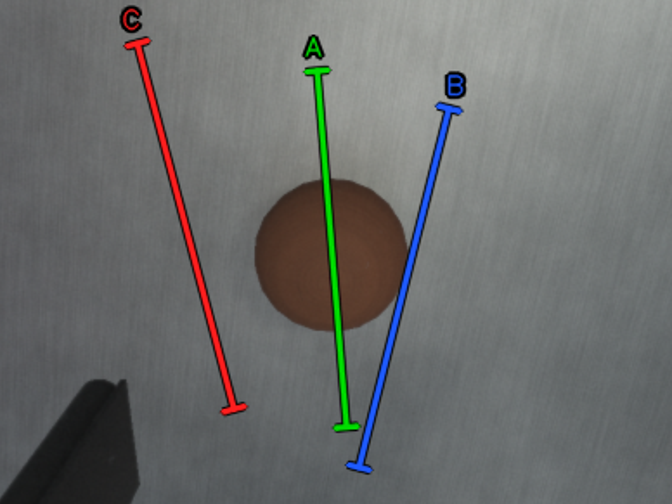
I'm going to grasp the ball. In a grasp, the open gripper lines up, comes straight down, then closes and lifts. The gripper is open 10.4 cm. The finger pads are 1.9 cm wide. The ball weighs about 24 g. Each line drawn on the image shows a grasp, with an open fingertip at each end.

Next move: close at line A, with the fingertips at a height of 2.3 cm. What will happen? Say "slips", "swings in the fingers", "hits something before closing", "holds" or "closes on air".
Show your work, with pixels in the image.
Open fingertips: (317, 71) and (346, 427)
Way in: clear.
The fingers overlap it by 1.9 cm from their tips.
Width at the pads: 4.1 cm
Once gripped, the pads press on it about 10° from head-on.
Weight: about 24 g
Center of mass: (331, 255), 0.0 cm horizontally from the middle of where it's gripped
The pads can hold that.
Answer: holds
